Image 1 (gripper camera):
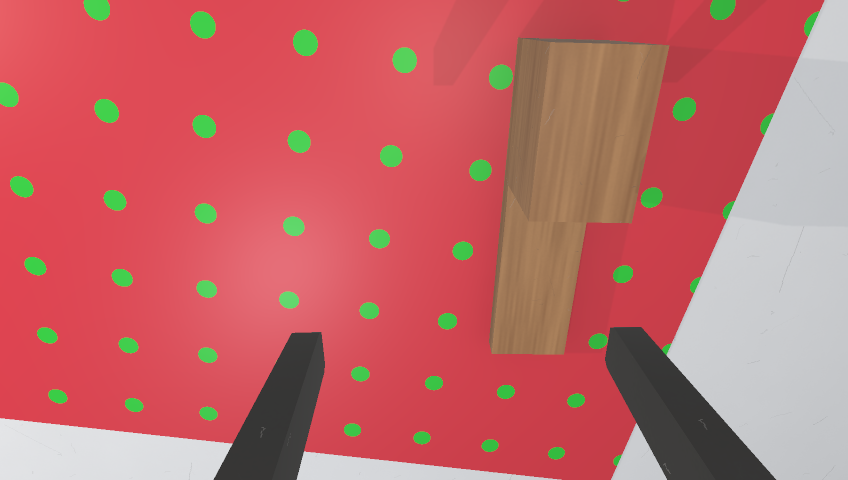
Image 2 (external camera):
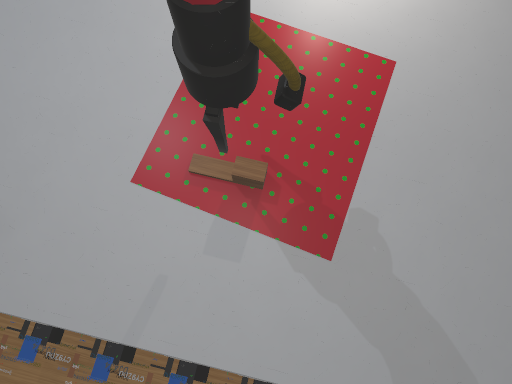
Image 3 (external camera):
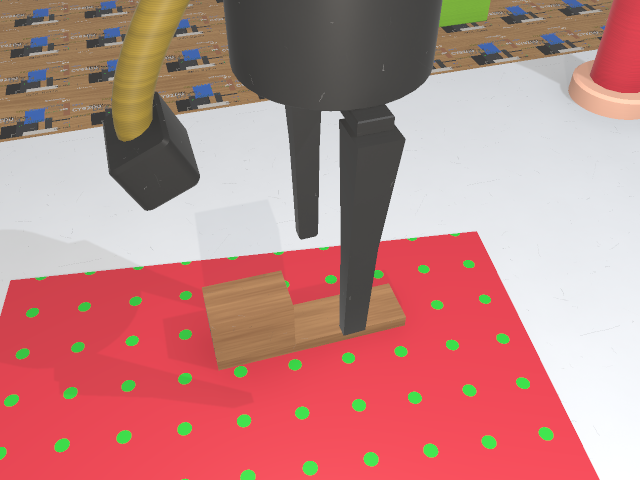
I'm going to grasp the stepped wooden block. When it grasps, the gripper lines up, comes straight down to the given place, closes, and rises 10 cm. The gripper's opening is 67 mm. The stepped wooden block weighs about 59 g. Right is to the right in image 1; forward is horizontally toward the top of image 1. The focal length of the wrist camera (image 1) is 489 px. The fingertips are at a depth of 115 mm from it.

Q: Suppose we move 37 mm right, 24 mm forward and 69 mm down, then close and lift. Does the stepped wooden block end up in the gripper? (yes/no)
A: yes

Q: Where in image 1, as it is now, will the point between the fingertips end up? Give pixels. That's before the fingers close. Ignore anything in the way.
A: (558, 166)

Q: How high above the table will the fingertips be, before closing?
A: 22 mm
